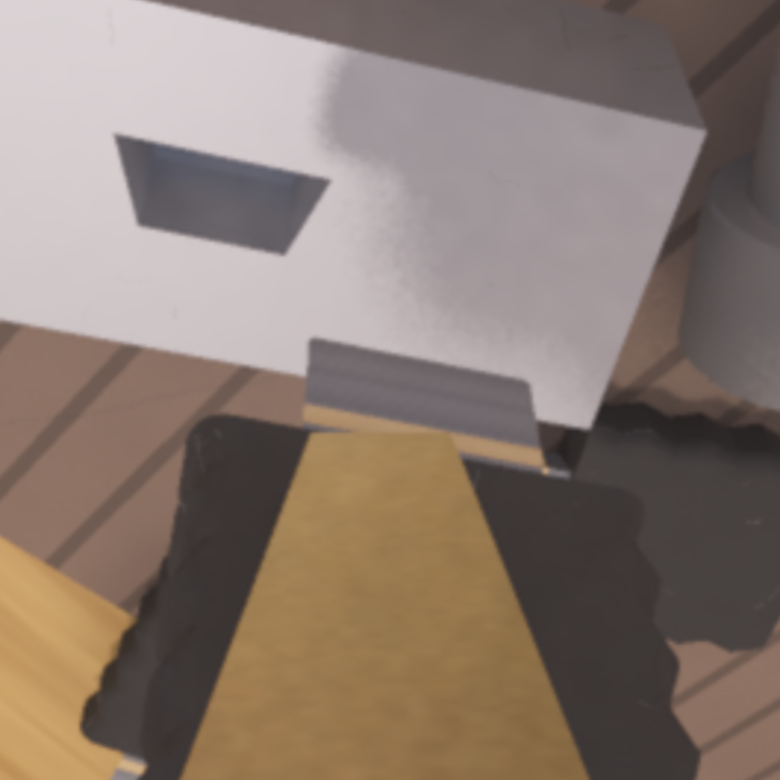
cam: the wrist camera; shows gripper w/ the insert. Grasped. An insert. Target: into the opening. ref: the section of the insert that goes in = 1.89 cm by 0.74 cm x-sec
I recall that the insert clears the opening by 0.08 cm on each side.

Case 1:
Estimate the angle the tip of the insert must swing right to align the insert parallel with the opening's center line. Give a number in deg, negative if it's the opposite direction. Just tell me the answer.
0
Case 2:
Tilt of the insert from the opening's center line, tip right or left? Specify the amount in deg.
0 degrees
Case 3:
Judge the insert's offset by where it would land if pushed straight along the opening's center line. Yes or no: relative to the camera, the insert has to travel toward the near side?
Yes
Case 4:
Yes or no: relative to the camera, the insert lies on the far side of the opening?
Yes
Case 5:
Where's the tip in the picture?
[410, 393]
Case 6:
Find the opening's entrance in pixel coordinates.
[218, 199]
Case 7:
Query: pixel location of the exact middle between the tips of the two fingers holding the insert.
[382, 574]
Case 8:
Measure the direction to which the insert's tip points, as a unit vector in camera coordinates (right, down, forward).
[-0.02, -0.71, 0.70]
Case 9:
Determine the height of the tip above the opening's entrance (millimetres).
29 mm
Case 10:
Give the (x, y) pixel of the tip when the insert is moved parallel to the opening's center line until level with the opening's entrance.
[403, 226]
